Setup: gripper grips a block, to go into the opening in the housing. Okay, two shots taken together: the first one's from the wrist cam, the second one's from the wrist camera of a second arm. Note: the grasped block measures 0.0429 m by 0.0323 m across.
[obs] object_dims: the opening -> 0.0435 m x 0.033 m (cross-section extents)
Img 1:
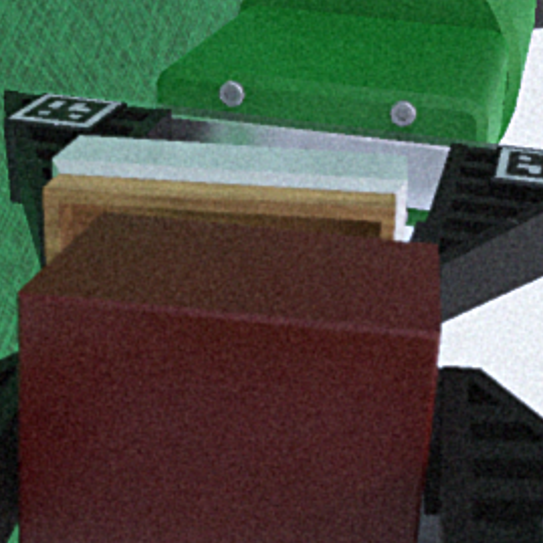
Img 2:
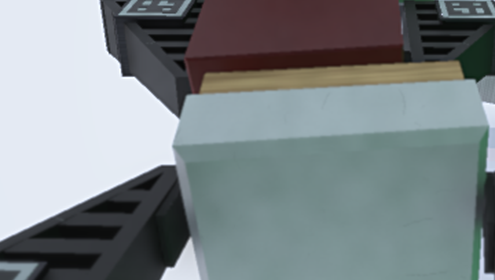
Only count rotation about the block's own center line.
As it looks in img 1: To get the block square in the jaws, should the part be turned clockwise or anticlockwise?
Anticlockwise

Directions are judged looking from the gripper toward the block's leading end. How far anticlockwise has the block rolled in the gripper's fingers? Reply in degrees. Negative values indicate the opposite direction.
-4
